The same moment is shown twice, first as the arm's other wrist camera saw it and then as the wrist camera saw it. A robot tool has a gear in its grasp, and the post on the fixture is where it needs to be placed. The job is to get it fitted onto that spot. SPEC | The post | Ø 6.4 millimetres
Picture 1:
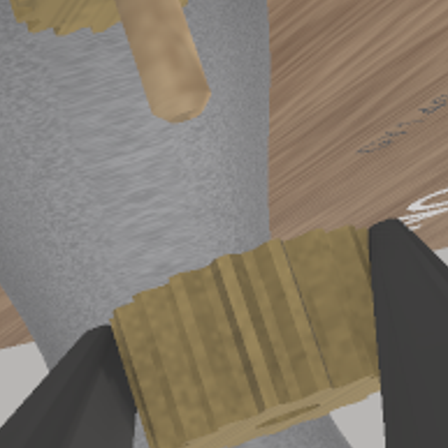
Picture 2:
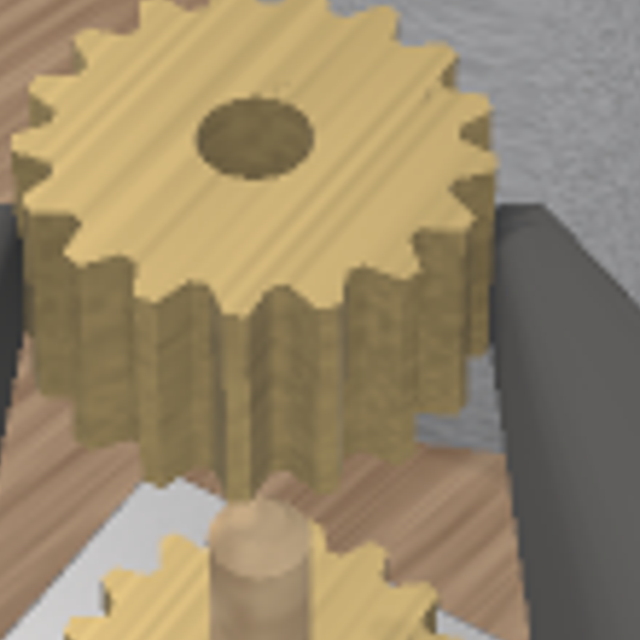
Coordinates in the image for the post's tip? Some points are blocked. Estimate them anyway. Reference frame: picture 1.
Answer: (186, 116)
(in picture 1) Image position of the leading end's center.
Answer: (239, 275)
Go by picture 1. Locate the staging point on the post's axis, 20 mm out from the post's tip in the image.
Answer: (248, 301)
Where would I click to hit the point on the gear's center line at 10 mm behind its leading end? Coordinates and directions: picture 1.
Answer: (272, 372)
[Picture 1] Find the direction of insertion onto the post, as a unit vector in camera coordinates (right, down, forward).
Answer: [-0.32, -0.89, 0.31]
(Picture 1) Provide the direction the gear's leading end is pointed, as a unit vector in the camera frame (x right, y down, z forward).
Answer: [-0.32, -0.89, 0.31]
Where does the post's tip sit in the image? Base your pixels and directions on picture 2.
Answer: (259, 520)
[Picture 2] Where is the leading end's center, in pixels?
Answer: (257, 321)
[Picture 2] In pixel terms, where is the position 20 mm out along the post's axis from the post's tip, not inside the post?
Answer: (256, 288)
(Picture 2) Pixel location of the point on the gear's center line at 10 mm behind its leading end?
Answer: (255, 196)
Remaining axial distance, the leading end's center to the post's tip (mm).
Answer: 17 mm
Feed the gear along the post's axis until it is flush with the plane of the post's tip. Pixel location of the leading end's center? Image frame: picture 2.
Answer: (259, 520)
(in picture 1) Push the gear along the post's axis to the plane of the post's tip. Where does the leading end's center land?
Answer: (186, 116)
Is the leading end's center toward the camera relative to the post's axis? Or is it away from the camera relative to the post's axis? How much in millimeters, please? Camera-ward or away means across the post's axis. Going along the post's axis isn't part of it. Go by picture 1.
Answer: 0 mm
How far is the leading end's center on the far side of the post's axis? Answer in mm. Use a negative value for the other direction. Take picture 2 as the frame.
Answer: 0
